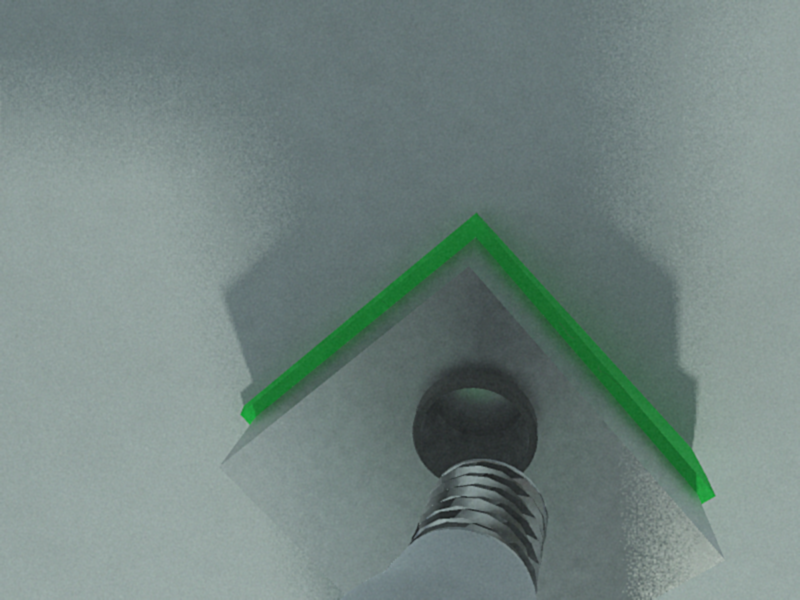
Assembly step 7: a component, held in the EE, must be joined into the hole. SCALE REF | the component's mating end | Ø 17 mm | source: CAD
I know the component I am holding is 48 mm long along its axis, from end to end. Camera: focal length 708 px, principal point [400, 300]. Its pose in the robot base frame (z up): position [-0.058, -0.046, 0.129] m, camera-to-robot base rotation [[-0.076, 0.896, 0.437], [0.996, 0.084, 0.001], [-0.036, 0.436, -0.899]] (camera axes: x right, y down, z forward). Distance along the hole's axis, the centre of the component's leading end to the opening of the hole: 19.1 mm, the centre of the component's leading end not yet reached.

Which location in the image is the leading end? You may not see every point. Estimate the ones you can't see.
[488, 507]
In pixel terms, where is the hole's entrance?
[474, 437]
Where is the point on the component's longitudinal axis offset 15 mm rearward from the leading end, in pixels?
[468, 578]
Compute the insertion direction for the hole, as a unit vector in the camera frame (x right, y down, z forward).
[0.15, -0.31, 0.94]
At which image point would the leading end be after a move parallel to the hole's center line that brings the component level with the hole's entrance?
[493, 441]
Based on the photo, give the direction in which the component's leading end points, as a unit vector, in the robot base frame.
[0.09, 0.26, -0.96]
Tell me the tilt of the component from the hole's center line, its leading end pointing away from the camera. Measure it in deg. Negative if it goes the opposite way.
-1
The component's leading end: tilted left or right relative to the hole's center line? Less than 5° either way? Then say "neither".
Right
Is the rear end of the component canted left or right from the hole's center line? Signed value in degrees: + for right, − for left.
-8
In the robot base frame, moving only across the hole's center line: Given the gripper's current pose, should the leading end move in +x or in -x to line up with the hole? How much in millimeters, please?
-x, 0.1 mm
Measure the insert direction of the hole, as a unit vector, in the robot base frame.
[0.12, 0.13, -0.98]
